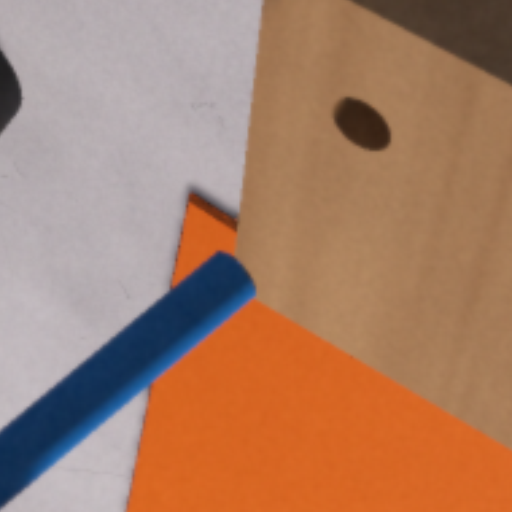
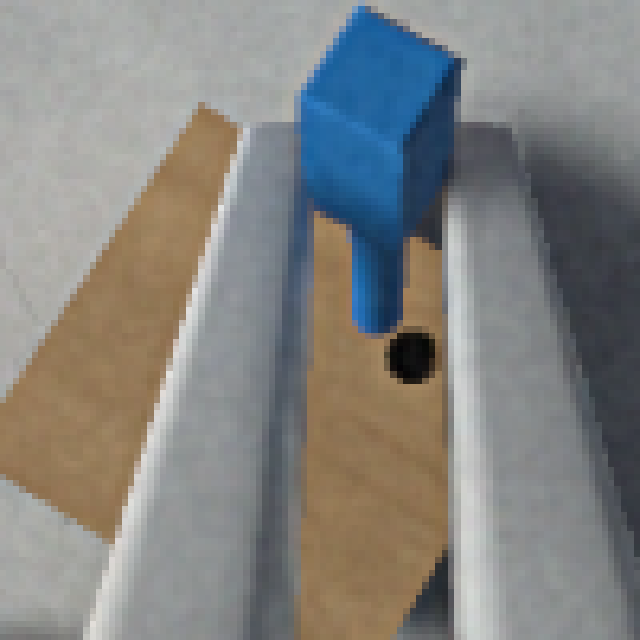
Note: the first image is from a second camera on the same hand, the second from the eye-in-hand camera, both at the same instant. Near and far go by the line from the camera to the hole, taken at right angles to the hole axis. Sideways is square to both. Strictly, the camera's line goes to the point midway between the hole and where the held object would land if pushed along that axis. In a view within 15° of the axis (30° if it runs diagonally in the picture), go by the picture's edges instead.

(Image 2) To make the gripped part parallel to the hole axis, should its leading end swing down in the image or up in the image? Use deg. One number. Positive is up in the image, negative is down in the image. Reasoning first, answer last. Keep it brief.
Leading end at (378,312)
50 mm back along its center line: (379,143)
If it were straight, that would be at (376,306)
The difference has a component of 164.1 px up in the image
At about 12.38 px/mm, that's 164.1 / 12.38 = 13.3 mm
Its tail end leans asin(13.3 / 50) = 15° that way, so its leading end points down in the image
Answer: 15
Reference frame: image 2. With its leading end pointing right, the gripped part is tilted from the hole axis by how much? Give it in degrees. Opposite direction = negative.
0
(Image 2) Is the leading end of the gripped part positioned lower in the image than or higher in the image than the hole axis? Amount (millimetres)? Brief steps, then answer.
Leading end at (378,312), hole at (413,356)
Gap along the axis ≈ 16.7 mm
Pushed straight in, it lands at (378,314)
Its miss has a component of 42.2 px up in the image
Scale that way ≈ 8.9 px/mm
Offset = 42.2 / 8.9 = 4.7 mm
Answer: 4.7 mm higher
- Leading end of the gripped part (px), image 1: (237,272)
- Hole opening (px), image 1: (361,124)
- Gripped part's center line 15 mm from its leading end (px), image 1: (113,375)
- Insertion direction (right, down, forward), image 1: [0.58, -0.68, 0.46]
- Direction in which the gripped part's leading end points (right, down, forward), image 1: [0.74, -0.62, 0.26]
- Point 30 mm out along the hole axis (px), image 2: (417,360)
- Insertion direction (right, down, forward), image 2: [-0.11, 0.18, 0.98]
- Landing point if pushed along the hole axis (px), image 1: (336,154)
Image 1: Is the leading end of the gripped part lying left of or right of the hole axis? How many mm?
0.0 mm
